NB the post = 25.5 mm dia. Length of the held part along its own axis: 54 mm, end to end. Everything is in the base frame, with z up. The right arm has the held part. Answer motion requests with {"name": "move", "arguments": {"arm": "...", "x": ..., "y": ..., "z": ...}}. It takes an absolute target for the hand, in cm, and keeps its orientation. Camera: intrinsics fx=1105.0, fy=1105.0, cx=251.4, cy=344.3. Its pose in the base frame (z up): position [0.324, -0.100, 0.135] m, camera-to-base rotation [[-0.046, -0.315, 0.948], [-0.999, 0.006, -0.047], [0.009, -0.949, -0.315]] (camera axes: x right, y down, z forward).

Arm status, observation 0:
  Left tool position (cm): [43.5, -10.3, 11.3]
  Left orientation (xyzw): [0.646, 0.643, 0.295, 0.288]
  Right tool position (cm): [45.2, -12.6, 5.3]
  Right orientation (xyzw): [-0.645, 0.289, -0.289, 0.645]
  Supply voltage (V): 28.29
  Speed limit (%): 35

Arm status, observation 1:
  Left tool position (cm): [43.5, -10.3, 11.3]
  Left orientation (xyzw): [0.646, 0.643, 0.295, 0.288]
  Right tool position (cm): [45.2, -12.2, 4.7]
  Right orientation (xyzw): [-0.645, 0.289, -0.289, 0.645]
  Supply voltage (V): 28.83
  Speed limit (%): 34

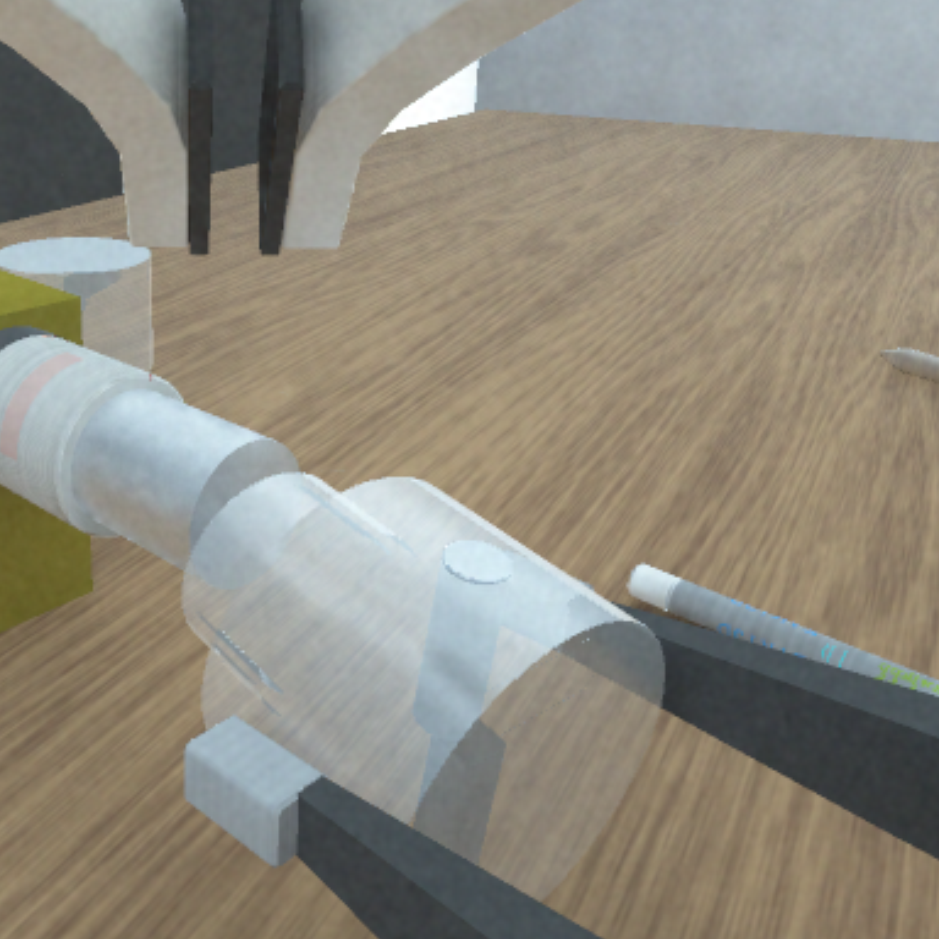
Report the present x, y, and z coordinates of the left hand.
[43.5, -10.3, 11.3]

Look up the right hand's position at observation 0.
[45.2, -12.6, 5.3]

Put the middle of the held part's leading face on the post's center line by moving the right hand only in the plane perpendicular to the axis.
{"name": "move", "arguments": {"arm": "right", "x": 45.6, "y": -12.7, "z": 4.9}}

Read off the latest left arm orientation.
[0.646, 0.643, 0.295, 0.288]
